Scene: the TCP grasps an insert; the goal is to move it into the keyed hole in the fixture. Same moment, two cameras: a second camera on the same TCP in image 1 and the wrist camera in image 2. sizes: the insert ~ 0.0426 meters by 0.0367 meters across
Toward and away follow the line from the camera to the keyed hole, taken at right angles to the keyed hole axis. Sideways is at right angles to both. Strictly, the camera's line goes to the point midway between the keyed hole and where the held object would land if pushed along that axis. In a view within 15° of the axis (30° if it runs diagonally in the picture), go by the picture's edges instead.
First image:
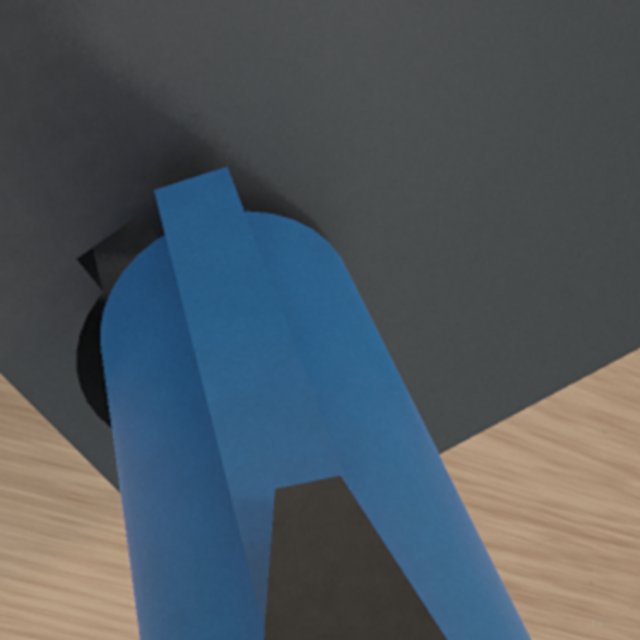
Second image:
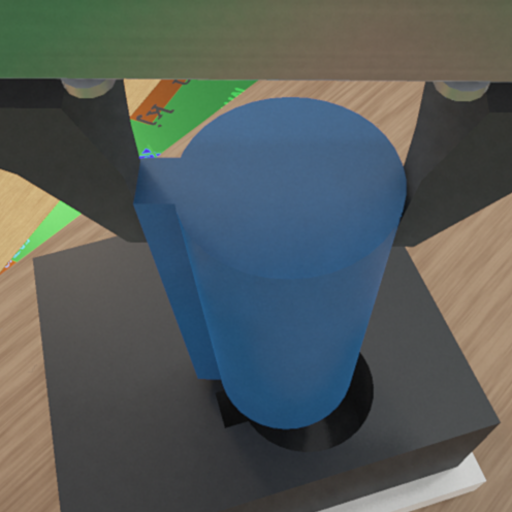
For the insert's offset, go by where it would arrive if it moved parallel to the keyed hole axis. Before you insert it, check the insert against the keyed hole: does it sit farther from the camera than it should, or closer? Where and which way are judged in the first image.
Closer
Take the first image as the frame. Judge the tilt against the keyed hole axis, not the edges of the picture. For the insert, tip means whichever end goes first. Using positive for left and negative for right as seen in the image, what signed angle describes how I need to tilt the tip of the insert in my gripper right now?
3°
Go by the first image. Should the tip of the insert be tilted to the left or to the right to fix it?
The tip should be tilted to the left.
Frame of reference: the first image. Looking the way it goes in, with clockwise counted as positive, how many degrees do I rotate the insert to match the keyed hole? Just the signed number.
-18
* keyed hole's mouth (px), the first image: (198, 353)
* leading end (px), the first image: (226, 329)
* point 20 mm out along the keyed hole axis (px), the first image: (227, 435)
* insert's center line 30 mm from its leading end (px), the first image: (268, 468)
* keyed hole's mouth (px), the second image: (305, 384)
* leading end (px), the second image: (285, 364)
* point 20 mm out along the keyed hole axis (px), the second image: (307, 353)
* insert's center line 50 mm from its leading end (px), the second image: (286, 270)
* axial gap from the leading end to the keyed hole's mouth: 3.9 mm
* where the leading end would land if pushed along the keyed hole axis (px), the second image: (285, 369)
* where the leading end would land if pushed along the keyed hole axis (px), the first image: (220, 314)
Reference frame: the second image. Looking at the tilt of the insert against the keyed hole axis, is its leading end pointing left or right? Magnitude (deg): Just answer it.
left, 1 degree
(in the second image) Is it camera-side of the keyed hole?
No.
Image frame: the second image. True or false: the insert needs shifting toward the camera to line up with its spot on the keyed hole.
True
